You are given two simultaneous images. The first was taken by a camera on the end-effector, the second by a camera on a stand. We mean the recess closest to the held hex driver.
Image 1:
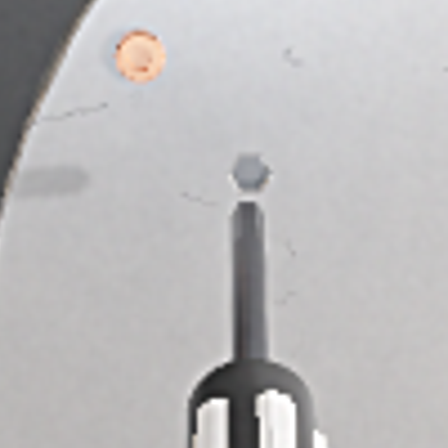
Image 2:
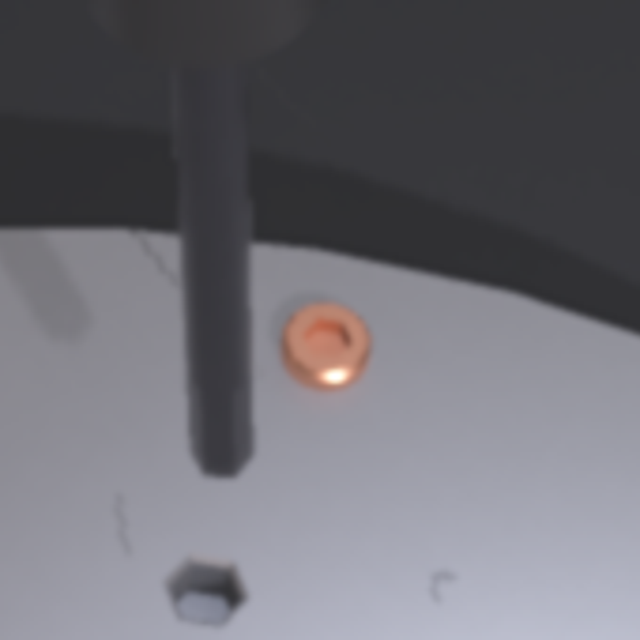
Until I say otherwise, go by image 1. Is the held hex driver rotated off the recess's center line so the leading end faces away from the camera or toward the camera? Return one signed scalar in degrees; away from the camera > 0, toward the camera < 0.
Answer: -5
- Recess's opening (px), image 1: [249, 174]
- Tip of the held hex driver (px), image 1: [247, 214]
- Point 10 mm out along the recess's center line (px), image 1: [251, 199]
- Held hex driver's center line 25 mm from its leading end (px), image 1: [249, 312]
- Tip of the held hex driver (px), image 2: [221, 454]
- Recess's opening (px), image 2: [206, 590]
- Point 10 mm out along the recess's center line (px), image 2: [218, 508]
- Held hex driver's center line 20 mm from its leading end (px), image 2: [215, 269]
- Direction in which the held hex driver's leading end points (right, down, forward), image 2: [0.08, 0.46, 0.89]
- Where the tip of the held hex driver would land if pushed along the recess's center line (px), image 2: [202, 582]
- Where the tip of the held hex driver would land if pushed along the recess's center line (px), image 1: [244, 174]

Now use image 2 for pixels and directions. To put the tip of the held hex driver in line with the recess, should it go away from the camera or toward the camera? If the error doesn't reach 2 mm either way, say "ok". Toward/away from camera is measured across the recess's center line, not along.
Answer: ok
